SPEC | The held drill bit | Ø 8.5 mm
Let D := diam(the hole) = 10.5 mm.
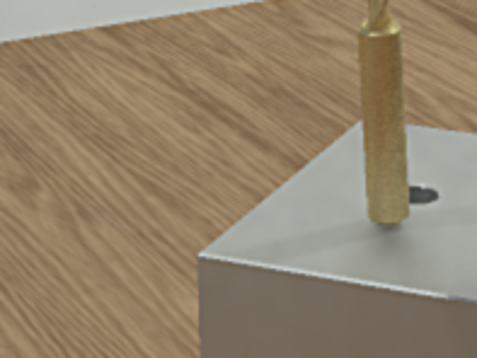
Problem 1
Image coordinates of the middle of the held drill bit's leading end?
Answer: [388, 217]
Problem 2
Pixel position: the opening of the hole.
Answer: [413, 194]
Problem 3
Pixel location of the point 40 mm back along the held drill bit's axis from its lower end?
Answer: [379, 32]
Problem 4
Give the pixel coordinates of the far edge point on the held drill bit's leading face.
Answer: [388, 209]
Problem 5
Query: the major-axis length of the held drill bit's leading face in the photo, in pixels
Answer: 34 px
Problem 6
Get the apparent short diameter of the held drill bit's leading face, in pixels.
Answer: 16 px
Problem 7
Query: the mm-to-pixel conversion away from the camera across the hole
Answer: 1.8
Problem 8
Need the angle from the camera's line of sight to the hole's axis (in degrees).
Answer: 68°
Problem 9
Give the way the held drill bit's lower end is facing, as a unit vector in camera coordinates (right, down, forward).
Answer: [0.04, 0.93, 0.35]
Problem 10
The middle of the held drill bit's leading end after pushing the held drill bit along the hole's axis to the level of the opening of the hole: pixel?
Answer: [388, 223]
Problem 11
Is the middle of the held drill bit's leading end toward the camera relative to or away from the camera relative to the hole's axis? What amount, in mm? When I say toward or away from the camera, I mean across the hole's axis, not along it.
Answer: toward, 15.2 mm
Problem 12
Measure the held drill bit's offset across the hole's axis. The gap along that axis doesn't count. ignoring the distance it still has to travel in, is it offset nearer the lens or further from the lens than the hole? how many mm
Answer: nearer the lens, 15.2 mm
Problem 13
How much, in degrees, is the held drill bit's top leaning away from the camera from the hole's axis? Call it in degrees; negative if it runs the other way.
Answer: -5
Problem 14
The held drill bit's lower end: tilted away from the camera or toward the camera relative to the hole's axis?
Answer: away
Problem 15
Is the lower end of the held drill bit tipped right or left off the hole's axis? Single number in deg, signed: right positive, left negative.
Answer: 3
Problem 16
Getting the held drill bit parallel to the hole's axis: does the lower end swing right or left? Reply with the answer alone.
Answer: left
